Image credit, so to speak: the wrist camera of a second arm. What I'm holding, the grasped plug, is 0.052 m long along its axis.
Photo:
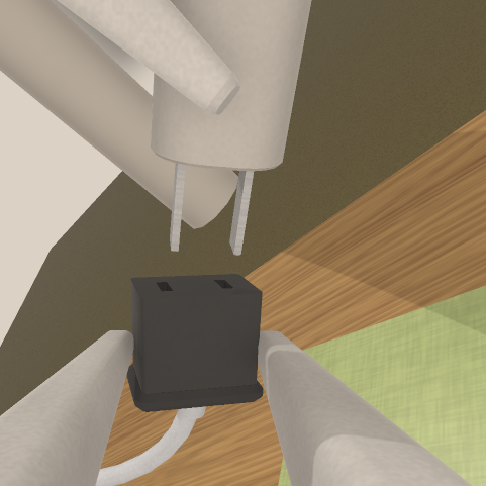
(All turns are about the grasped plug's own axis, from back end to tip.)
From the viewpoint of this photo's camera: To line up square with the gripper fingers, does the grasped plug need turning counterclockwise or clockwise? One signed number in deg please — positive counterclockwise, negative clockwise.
-19.1
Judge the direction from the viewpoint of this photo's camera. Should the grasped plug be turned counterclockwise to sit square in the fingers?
no
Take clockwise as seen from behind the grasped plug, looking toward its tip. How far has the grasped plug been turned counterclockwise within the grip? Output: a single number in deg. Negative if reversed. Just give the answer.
19.1
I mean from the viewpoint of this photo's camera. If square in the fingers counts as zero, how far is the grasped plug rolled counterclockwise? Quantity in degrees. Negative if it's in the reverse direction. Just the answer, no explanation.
19.1
